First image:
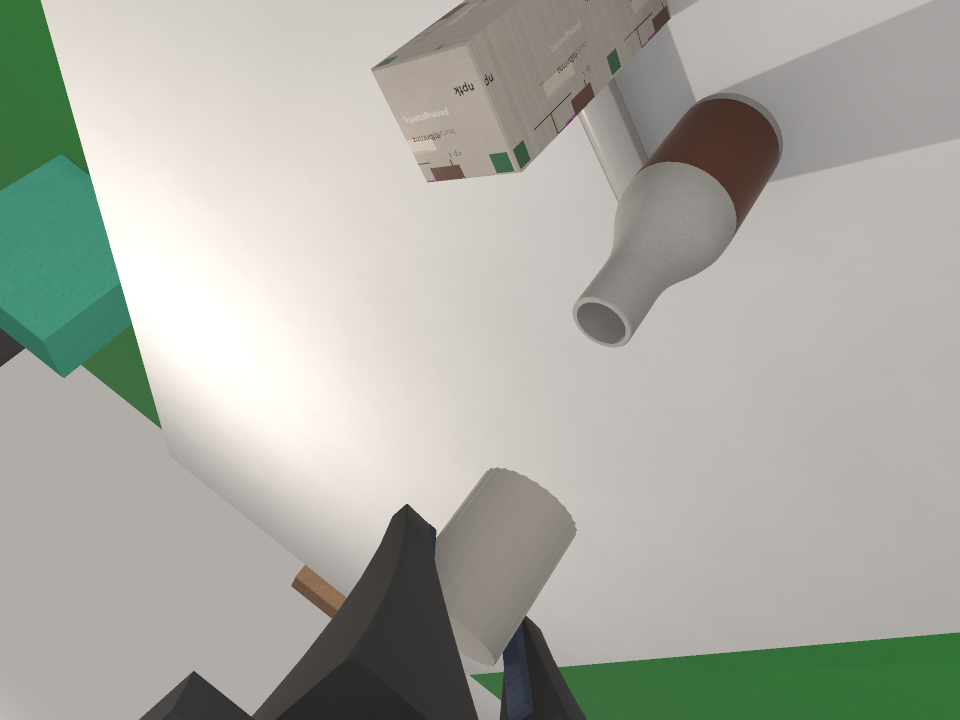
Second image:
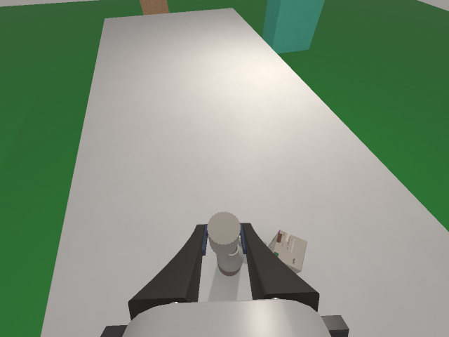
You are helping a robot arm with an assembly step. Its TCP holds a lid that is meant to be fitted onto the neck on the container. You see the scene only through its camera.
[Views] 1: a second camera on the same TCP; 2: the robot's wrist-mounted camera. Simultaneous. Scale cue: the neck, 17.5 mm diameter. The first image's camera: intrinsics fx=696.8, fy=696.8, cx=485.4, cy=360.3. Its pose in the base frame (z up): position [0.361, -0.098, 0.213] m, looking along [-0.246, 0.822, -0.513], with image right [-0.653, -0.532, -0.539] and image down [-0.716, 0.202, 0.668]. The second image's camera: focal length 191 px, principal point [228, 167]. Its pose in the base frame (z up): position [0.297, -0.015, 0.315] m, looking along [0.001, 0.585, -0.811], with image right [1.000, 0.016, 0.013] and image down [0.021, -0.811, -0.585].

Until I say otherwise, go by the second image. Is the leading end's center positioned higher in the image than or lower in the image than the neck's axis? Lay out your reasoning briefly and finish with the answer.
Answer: Leading end at [223, 240], neck at [231, 247]
Gap along the axis ≈ 56.3 mm
Pushed straight on, it lands at [224, 255]
Its miss has a component of 8.0 px toward the bottom of the picture
Scale that way ≈ 0.99 px/mm
Offset = 8.0 / 0.99 = 8.1 mm
Answer: lower
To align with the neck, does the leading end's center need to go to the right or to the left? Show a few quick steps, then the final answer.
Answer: Leading end at [223, 240], neck at [231, 247]
Gap along the axis ≈ 56.3 mm
Pushed straight on, it lands at [224, 255]
Its miss has a component of 6.9 px to the left
Scale that way ≈ 0.93 px/mm
Offset = 6.9 / 0.93 = 7.4 mm
Answer: right
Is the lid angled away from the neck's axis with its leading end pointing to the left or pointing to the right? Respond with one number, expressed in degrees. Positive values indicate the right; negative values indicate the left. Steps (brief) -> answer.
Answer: Leading end at [223, 240]
30 mm back along its center line: [223, 227]
If it were straight, that would be at [223, 228]
The difference has a component of 0.4 px to the right
At about 1.42 px/mm, that's 0.4 / 1.42 = 0.3 mm
Its tail end leans asin(0.3 / 30) = 1° that way, so its leading end points to the left
Answer: -1
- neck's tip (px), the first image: [600, 323]
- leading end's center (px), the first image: [529, 504]
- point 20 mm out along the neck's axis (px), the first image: [564, 374]
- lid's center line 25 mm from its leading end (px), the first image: [463, 600]
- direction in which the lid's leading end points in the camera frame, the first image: [0.56, -0.67, 0.50]
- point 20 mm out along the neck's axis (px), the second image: [231, 242]
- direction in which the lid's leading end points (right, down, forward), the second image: [-0.02, 0.60, 0.80]
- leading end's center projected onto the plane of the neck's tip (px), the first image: [639, 336]
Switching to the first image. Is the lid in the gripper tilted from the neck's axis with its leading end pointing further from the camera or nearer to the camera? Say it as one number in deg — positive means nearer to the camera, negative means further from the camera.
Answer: +1
